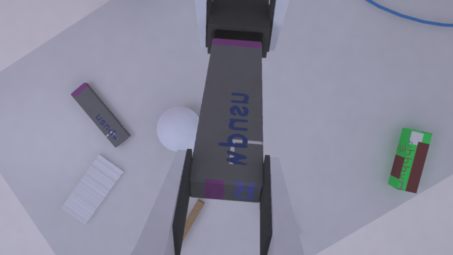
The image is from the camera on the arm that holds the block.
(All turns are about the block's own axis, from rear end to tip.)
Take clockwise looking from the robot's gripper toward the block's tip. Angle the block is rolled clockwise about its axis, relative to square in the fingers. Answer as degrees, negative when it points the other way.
0
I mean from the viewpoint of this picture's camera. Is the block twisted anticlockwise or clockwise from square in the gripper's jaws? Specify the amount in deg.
0°
